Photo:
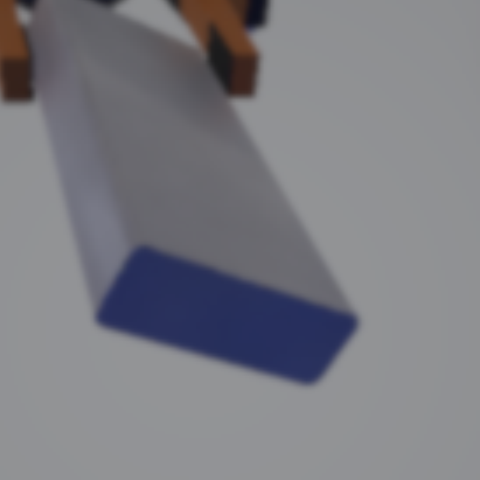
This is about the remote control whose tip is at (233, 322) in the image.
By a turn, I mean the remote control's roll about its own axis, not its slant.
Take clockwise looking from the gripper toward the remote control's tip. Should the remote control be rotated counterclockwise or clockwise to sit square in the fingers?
Clockwise
